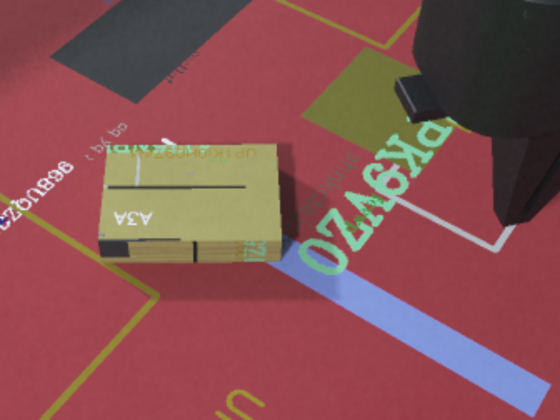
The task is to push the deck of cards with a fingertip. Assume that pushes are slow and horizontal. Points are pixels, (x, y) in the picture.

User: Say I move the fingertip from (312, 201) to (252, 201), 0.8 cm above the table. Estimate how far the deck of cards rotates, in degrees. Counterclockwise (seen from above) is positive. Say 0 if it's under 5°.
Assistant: 0

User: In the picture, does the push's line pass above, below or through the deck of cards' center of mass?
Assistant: Through it

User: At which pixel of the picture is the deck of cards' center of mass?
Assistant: (191, 201)
